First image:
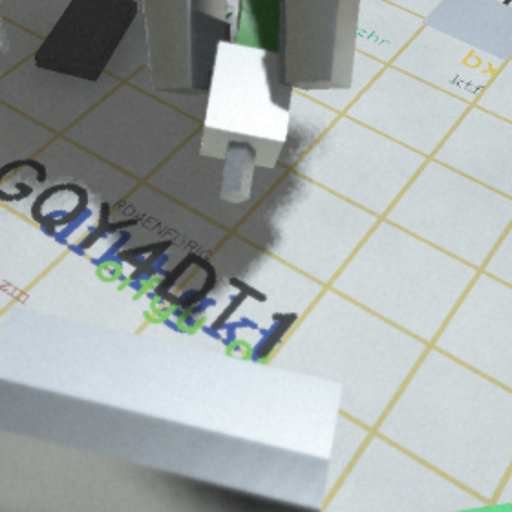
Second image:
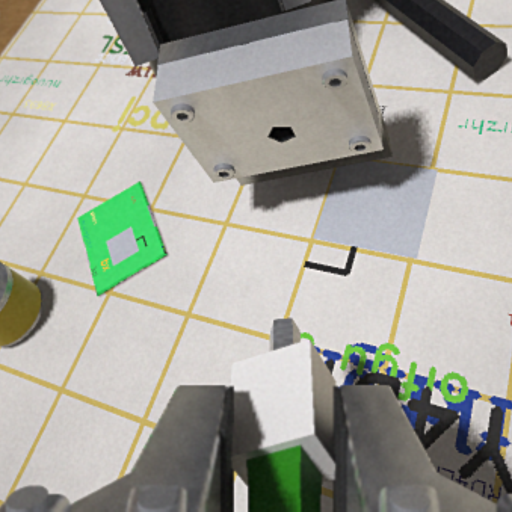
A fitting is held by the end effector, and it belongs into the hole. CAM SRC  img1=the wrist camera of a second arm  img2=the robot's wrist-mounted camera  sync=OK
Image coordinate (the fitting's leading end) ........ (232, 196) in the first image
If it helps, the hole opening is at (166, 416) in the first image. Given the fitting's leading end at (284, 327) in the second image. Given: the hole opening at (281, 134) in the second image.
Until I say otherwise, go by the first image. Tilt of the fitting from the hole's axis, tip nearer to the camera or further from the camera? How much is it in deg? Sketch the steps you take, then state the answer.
Tip at (232, 196)
30 mm back along its center line: (253, 64)
If it were straight, that would be at (262, 102)
The difference has a component of 39.9 px nearer to the camera
At about 3.88 px/mm, that's 39.9 / 3.88 = 10.3 mm
Its tail end leans asin(10.3 / 30) = 20° that way, so its tip points further from the camera
So: further, 20°

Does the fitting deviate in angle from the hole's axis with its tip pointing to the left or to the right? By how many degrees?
right, 8°

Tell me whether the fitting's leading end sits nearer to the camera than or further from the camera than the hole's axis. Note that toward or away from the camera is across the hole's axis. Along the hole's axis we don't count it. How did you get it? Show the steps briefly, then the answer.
The first image: tip at (232, 196), hole at (166, 416)
The second image: tip at (284, 327), hole at (281, 134)
Let g be the gap along the axis, d the offset away from the first image's camera, and s the offset to the right in the first image
s ≈ -0.3 mm
In the first image it looks 46.4 mm out along the axis: 0.89 g - 0.46 d = 46.4
In the second image it looks 40.0 mm out along the axis: 0.8 g + 0.55 d + 0.25 s = 40.0
Solving: g = 51.3 mm, d = -1.7 mm
So: nearer
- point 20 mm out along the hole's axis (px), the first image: (195, 323)
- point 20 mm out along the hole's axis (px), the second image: (283, 200)
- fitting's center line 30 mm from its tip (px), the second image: (284, 471)
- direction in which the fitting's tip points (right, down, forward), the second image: [0.00, -0.48, 0.88]
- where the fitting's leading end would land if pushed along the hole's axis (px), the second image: (279, 130)
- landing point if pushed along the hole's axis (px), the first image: (165, 411)
